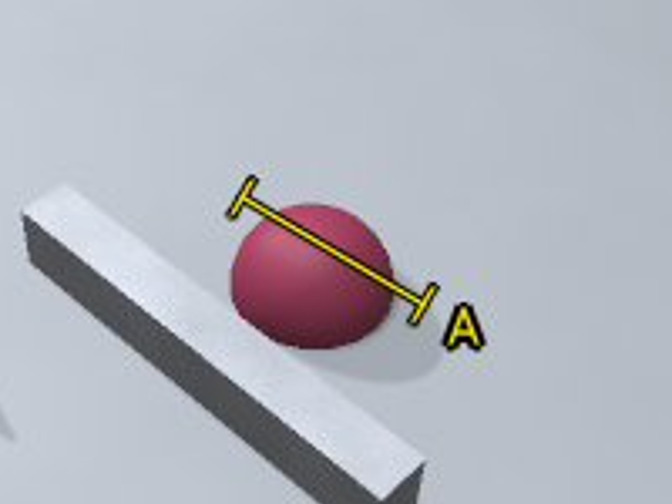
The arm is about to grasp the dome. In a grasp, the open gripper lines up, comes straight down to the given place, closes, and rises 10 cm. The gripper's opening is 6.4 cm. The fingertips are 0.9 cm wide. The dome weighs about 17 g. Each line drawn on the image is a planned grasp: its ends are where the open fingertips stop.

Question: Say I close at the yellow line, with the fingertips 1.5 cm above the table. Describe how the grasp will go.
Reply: It slips out of the fingers as they lift.
